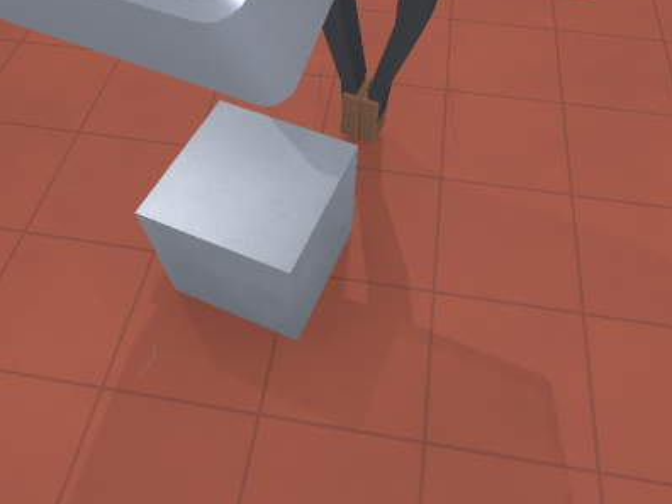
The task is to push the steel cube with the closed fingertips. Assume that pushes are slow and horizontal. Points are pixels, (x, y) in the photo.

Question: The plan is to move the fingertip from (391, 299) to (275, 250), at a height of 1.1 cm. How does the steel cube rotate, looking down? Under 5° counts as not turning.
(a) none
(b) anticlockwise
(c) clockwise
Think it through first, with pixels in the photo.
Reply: In the photo, it goes mostly left.
The center of mass is at (259, 223). Projected to the push's height, it's at (263, 243).
The push's line passes through the center of mass.
Pushing left, through the center of mass, slides it with almost no turn.
Answer: a
